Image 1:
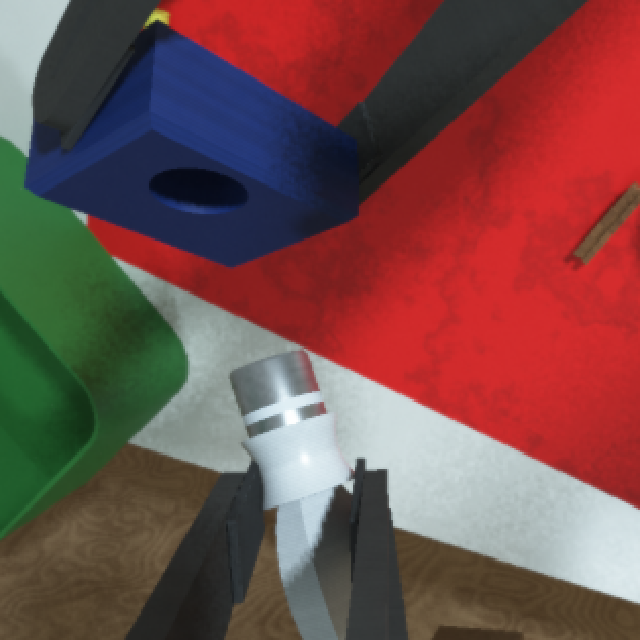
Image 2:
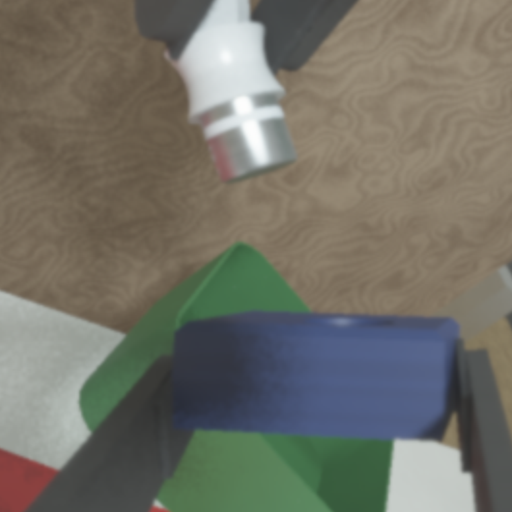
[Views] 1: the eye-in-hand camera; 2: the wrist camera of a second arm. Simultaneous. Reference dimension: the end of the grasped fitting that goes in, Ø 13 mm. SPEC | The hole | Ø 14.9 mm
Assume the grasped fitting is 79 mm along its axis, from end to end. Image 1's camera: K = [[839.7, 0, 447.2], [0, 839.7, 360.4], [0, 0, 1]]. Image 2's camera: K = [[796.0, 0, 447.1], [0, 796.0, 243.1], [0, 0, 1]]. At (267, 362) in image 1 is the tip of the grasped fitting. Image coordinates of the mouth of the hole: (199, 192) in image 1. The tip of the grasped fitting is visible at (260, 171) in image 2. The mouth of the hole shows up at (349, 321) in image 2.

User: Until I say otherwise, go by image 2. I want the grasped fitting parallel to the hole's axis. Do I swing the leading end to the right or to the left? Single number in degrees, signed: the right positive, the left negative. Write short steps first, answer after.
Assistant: Leading end at (260, 171)
20 mm back along its center line: (219, 55)
If it were straight, that would be at (265, 51)
The difference has a component of 45.1 px to the left
At about 6.29 px/mm, that's 45.1 / 6.29 = 7.2 mm
Its back end leans asin(7.2 / 20) = 21° that way, so its leading end points to the right
So: -21
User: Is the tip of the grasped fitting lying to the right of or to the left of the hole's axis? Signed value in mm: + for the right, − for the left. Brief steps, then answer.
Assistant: Leading end at (260, 171), hole at (349, 321)
Gap along the axis ≈ 24.0 mm
Pushed straight in, it lands at (255, 317)
Its miss has a component of 93.9 px to the left
Scale that way ≈ 6.26 px/mm
Offset = 93.9 / 6.26 = 15.0 mm
So: -15.0
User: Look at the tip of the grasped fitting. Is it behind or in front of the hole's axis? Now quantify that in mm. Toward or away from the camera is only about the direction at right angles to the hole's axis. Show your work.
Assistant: Image 2: leading end at (260, 171), hole at (349, 321)
Image 1: leading end at (267, 362), hole at (199, 192)
Let g be the gap along the axis, d the offset away from image 2's camera, and s the offset to the right in image 2
s ≈ -15.0 mm
In image 2 it looks 24.2 mm out along the axis: 1.0 g + 0.07 d = 24.2
In image 1 it looks 25.8 mm out along the axis: 0.89 g + 0.43 d - 0.16 s = 25.8
Solving: g = 23.8 mm, d = 5.1 mm
So: 5.1 mm behind
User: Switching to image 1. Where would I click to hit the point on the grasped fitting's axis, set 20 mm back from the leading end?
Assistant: (306, 480)
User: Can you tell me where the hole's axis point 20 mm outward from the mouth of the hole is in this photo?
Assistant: (191, 313)
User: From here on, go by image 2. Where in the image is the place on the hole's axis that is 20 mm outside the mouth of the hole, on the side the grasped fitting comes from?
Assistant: (353, 197)
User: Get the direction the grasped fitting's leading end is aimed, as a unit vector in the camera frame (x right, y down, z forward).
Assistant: [0.32, 0.95, 0.06]
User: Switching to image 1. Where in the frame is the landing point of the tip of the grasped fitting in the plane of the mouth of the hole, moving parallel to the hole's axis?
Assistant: (272, 227)
